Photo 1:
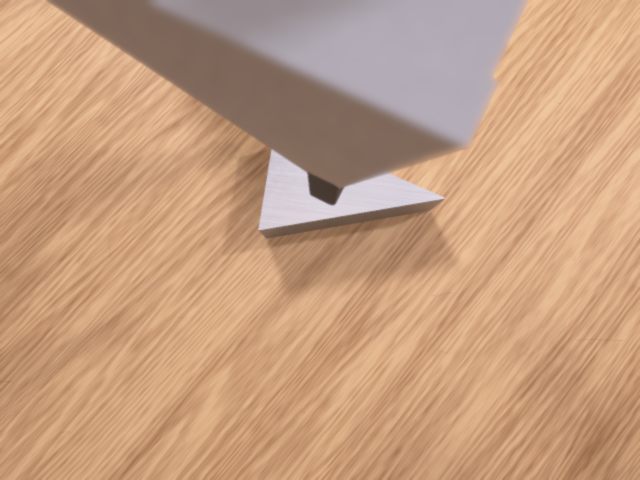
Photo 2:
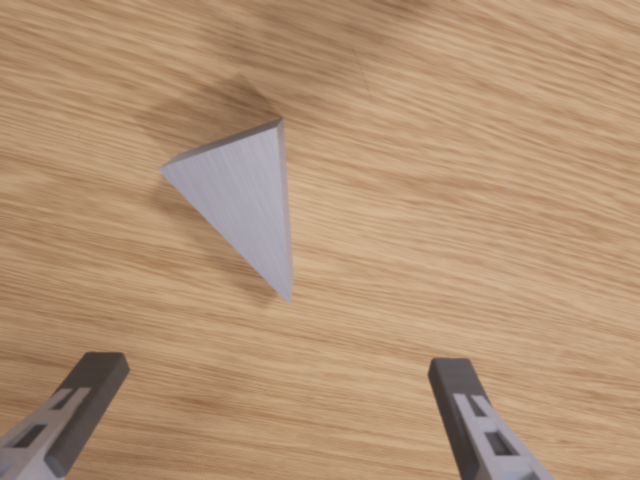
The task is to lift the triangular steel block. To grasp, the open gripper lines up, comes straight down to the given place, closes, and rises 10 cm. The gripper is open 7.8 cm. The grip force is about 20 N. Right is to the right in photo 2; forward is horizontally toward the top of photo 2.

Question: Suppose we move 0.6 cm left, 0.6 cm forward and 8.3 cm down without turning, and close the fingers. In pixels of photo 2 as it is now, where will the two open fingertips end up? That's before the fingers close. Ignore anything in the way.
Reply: [203, 208] and [368, 211]

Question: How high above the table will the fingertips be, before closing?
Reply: 1.2 cm

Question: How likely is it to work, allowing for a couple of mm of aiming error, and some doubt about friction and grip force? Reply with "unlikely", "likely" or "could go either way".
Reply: likely
